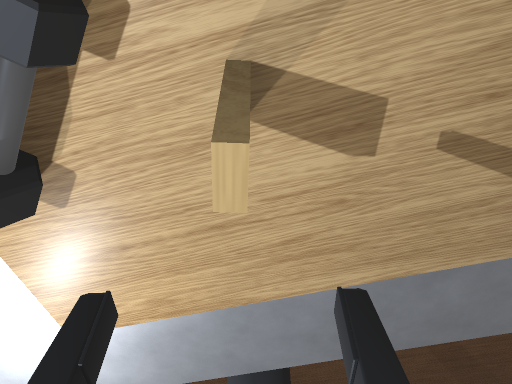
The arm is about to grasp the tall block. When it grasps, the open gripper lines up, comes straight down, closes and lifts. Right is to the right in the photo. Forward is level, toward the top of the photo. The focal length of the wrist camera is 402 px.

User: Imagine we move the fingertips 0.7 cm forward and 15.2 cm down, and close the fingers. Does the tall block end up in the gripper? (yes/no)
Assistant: no
